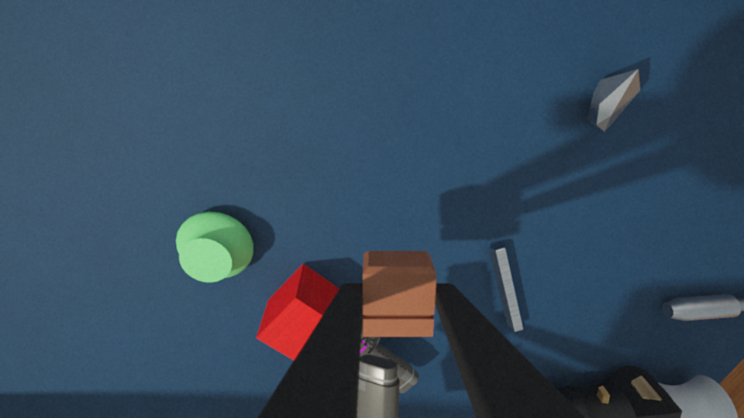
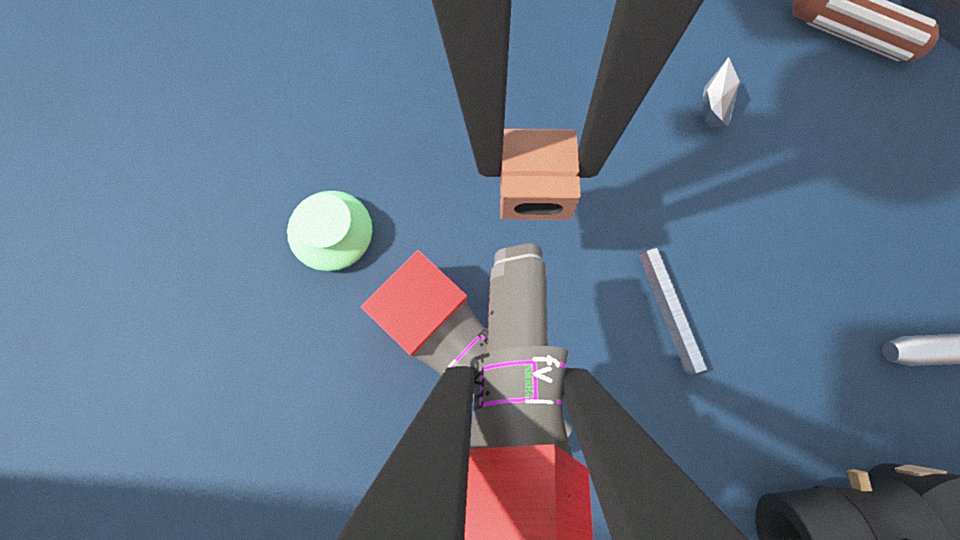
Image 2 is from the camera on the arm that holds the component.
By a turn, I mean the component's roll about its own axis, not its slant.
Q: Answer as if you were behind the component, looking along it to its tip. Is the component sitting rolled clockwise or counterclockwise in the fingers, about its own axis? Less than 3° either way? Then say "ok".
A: Counterclockwise
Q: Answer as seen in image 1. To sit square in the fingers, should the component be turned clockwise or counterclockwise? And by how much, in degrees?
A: Counterclockwise, 26°
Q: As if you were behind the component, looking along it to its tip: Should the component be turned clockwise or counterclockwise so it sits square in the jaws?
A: Clockwise
